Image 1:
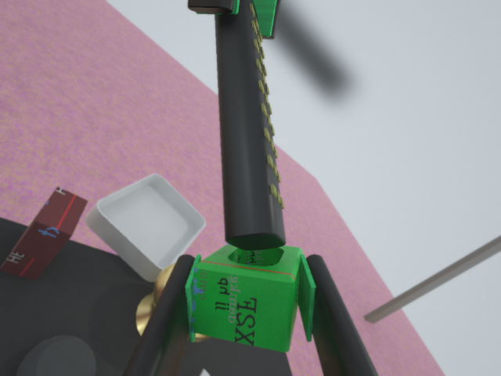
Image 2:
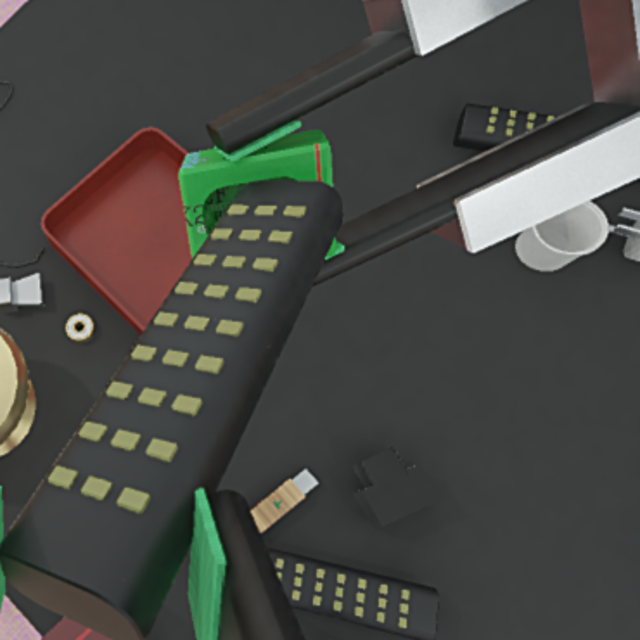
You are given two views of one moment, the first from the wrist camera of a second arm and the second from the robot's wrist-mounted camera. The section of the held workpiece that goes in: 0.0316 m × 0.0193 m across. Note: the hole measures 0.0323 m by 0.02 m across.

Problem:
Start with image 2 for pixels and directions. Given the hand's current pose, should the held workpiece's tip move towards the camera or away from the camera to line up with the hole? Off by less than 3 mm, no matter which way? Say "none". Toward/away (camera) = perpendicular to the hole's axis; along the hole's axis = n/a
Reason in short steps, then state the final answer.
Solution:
Image 2: tip at (287, 208), hole at (254, 213)
Image 1: tip at (257, 243), hole at (257, 253)
Let g be the gap along the axis, d the offset away from image 2's camera, and s the offset to the right in image 2
s ≈ 9.7 mm
In image 2 it looks -0.7 mm out along the axis: 0.28 g + 0.96 d - 0.08 s = -0.7
In image 1 it looks 3.7 mm out along the axis: 0.97 g + 0.06 d - 0.26 s = 3.7
Solving: g = 6.5 mm, d = -1.8 mm
Answer: none

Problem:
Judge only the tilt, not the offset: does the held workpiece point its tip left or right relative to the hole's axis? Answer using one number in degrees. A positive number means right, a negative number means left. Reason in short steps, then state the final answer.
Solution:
Tip at (287, 208)
50 mm back along its center line: (227, 314)
If it were straight, that would be at (298, 269)
The difference has a component of 76.1 px left
At about 4.29 px/mm, that's 76.1 / 4.29 = 17.7 mm
Its back end leans asin(17.7 / 50) = 21° that way, so its tip points right
Answer: 21

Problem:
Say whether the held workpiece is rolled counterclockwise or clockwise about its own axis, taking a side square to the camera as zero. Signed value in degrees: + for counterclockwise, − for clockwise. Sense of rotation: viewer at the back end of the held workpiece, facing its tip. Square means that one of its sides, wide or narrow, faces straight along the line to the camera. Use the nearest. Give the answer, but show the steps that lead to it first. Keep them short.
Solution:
Across its tip, its midline runs from (239, 207) to (341, 209)
Square to the camera, that would run from (242, 185) to (335, 231)
So it's rolled about 30° counterclockwise
Answer: 30

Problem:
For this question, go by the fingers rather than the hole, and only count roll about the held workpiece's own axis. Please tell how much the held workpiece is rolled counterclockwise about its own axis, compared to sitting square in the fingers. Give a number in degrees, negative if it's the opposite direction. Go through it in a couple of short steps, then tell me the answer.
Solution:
Across its tip, its midline runs from (239, 207) to (341, 209)
Square in the fingers, that would run from (239, 193) to (339, 224)
So it's rolled about 19° counterclockwise
Answer: 19

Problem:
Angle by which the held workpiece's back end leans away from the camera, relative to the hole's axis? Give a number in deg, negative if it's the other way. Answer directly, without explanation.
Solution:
15

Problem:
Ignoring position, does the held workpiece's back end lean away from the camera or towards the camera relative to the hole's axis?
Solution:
away

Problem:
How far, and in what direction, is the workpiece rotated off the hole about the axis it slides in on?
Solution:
2 degrees clockwise

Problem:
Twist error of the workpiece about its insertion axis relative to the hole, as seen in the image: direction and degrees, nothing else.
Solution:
clockwise 2°

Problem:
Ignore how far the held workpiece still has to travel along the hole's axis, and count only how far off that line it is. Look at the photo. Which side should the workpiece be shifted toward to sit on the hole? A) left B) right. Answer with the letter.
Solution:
A
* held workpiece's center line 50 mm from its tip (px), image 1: (247, 131)
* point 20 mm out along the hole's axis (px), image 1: (260, 205)
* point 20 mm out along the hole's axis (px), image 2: (255, 233)
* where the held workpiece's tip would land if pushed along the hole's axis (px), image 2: (286, 202)
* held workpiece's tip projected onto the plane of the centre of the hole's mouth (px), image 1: (256, 260)

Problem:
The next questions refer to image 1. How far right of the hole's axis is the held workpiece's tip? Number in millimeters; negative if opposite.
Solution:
-0.3

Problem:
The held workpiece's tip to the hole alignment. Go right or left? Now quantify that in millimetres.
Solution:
right, 0.3 mm
